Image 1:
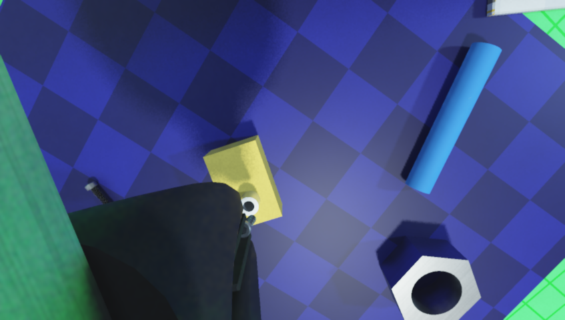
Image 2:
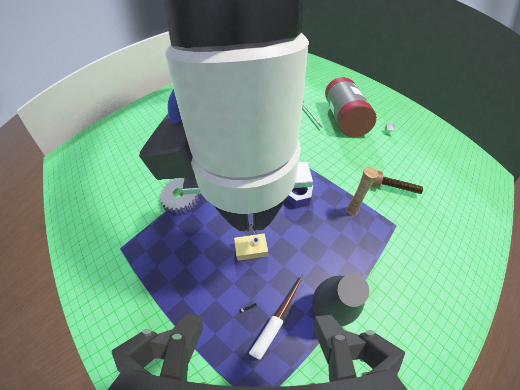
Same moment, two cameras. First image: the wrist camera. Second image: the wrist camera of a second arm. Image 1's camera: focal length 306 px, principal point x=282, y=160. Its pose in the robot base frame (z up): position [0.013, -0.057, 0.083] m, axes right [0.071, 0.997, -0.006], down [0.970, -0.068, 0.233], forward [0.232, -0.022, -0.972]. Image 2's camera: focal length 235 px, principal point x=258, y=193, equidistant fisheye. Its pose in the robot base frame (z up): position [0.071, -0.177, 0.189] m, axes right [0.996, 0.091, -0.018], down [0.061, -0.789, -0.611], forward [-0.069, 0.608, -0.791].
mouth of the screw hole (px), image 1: x=248, y=206
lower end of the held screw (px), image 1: x=252, y=219
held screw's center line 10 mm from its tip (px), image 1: x=246, y=225
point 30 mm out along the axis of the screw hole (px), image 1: x=236, y=248
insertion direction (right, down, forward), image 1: [0.01, -0.23, 0.97]
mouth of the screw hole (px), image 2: x=255, y=239
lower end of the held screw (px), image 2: x=255, y=232
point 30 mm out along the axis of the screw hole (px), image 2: x=254, y=225
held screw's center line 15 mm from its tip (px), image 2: x=251, y=225
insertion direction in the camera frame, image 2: [0.02, 0.61, 0.79]
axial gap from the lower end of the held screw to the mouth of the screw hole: 11 mm
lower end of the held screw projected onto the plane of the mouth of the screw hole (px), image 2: x=256, y=237
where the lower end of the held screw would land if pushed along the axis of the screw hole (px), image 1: x=255, y=206

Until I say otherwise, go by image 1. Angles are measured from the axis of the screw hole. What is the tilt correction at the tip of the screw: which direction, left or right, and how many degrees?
Left, 7°

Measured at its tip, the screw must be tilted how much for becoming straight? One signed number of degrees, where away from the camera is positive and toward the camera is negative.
-12°

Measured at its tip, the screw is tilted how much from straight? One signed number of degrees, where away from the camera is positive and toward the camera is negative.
+12°

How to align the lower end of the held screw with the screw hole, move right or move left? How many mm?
left, 2 mm
